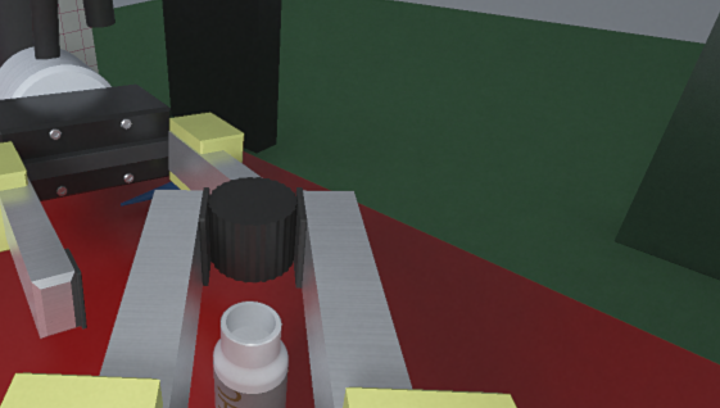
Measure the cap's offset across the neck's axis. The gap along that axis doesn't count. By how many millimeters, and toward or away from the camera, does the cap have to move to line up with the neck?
4 mm toward the camera.
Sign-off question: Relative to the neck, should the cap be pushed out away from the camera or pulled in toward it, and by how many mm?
In toward the camera, 4 mm
